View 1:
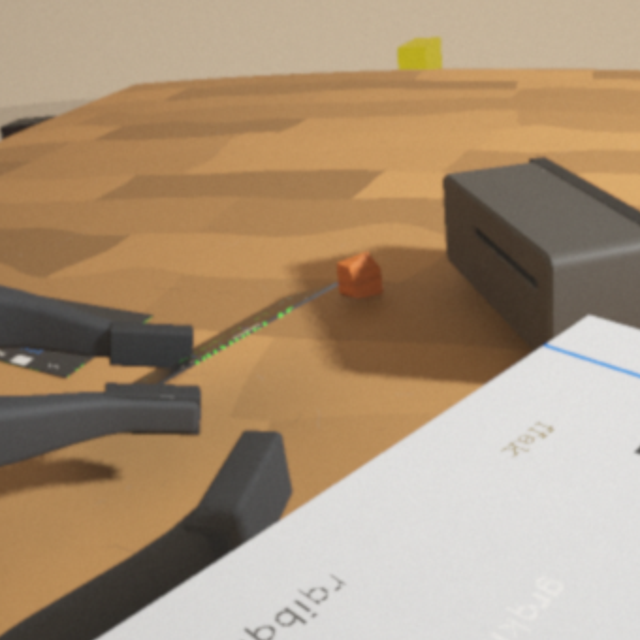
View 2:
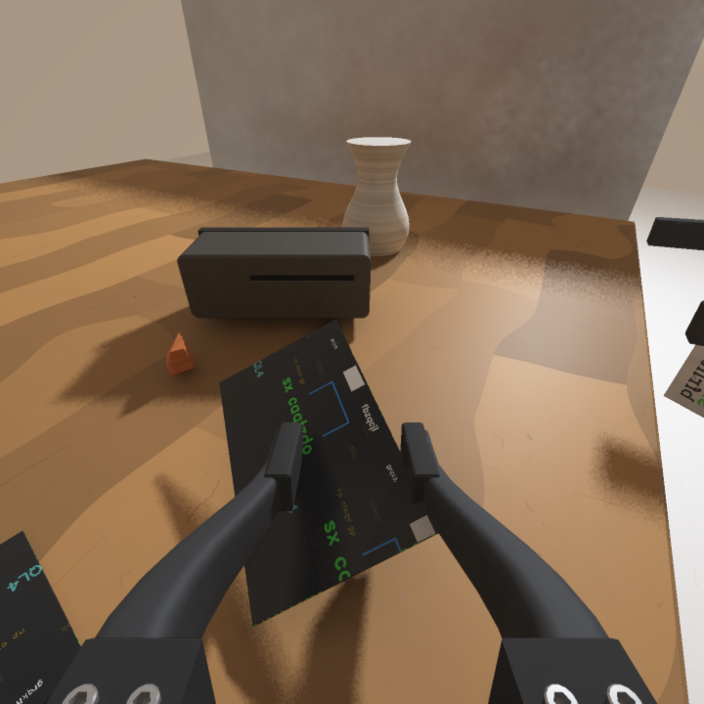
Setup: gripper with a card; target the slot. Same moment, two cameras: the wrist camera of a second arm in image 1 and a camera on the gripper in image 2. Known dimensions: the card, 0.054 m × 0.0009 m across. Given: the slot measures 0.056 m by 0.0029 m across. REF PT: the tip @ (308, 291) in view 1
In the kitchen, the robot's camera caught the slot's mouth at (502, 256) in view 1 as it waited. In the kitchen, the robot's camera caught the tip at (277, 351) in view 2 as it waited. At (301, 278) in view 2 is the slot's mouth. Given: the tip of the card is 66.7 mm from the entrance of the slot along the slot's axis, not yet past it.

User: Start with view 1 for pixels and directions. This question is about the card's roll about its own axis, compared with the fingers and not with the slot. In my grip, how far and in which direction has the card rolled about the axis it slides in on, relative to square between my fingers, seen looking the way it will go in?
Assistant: 21° counterclockwise
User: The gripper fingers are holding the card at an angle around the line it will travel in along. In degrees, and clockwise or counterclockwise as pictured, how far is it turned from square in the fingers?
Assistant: 21 degrees, counterclockwise
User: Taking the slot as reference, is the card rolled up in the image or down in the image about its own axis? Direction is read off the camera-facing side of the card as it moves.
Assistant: Up
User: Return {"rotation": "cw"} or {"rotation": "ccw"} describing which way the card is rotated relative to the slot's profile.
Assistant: {"rotation": "ccw"}
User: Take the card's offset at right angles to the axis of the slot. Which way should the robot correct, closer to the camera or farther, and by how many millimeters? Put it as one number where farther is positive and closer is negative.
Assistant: -3 mm
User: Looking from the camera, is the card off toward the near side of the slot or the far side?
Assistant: Far side
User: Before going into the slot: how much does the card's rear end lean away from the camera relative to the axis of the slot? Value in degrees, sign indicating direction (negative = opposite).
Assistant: -14
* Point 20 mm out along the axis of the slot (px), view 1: (447, 266)
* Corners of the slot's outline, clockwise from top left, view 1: (474, 226), (536, 282), (536, 290), (474, 234)
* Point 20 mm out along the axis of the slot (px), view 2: (297, 295)
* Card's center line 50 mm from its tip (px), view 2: (309, 458)
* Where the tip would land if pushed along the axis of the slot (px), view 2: (296, 280)
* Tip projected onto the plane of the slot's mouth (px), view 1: (500, 256)
